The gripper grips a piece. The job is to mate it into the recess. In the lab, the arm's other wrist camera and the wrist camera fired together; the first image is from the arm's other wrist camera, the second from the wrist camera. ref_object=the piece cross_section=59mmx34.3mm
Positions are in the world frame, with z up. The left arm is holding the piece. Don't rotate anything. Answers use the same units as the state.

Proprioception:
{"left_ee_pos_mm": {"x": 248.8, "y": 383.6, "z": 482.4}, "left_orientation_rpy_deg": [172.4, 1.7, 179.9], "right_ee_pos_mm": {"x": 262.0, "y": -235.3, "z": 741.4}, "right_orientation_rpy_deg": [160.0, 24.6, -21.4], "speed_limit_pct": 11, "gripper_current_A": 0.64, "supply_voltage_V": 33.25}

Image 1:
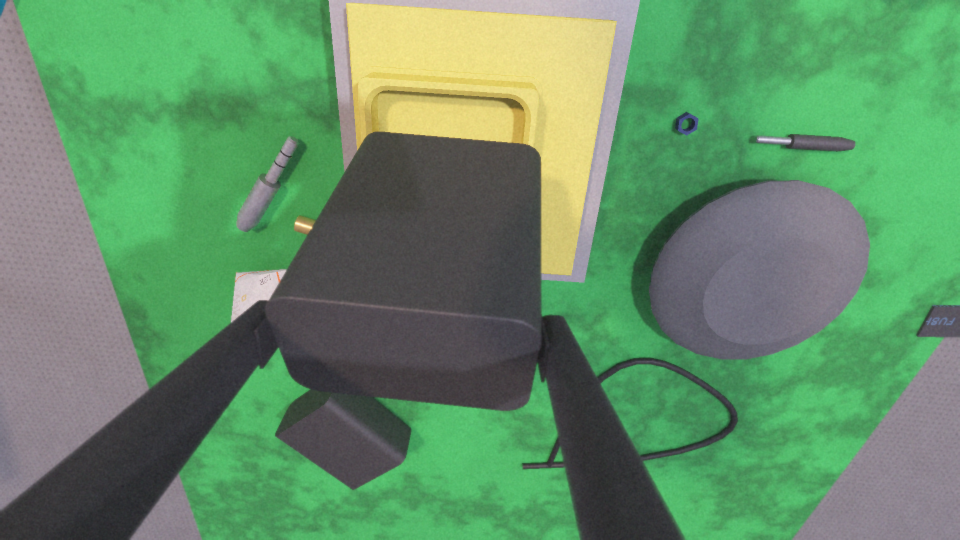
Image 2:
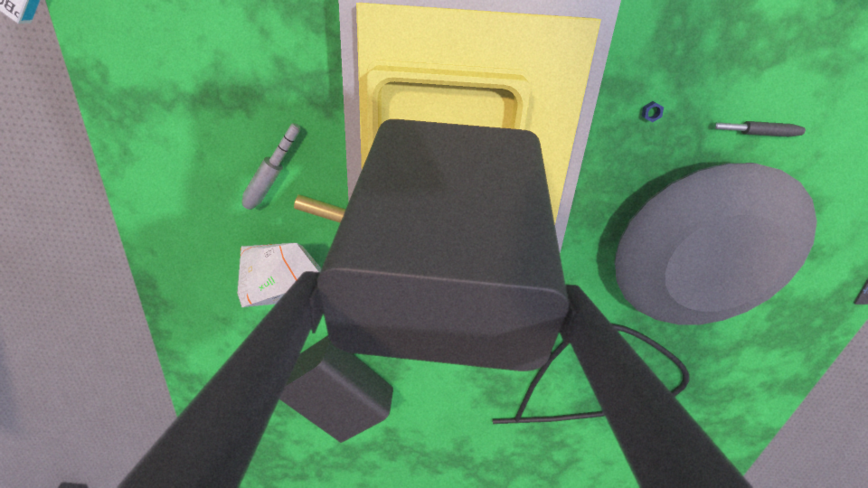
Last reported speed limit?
11%
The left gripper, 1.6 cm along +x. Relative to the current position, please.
{"x": 16.0, "y": 0.0, "z": 0.0}
